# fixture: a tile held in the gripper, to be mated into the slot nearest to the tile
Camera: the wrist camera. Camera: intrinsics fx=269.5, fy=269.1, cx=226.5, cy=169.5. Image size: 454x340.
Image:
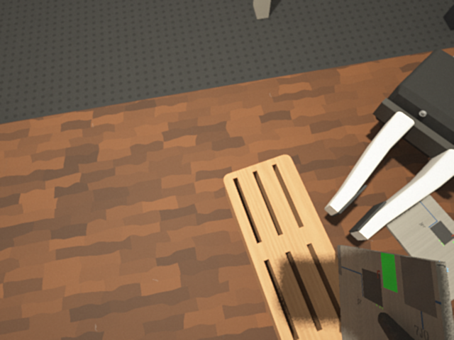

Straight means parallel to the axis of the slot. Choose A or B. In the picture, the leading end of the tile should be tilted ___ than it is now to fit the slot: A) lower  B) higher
A

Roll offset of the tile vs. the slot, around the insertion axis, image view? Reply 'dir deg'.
cw 22

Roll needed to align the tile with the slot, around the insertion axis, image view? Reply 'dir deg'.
ccw 22

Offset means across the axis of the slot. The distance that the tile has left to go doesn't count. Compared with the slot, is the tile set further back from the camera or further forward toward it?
Further back

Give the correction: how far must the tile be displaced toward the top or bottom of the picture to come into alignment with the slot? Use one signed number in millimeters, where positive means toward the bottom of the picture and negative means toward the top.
-3.6 mm

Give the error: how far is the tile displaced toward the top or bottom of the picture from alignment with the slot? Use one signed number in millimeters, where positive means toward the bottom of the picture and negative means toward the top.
+3.6 mm

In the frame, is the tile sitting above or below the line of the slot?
Below
